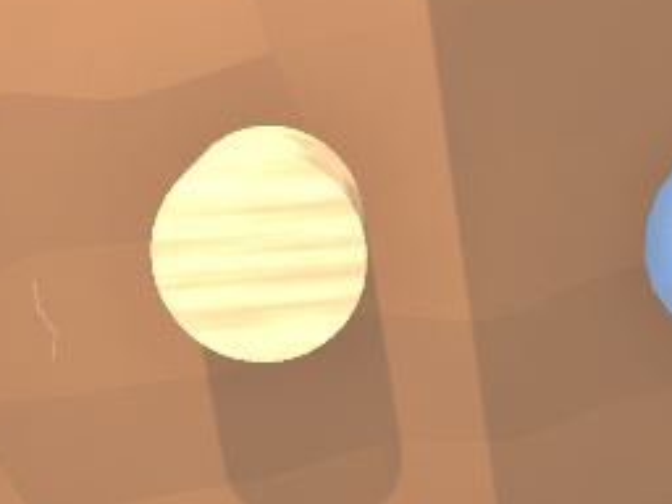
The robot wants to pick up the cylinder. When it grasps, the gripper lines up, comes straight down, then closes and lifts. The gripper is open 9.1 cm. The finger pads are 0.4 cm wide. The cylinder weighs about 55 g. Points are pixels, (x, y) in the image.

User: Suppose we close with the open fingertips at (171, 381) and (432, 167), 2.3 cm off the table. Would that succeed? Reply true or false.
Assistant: true
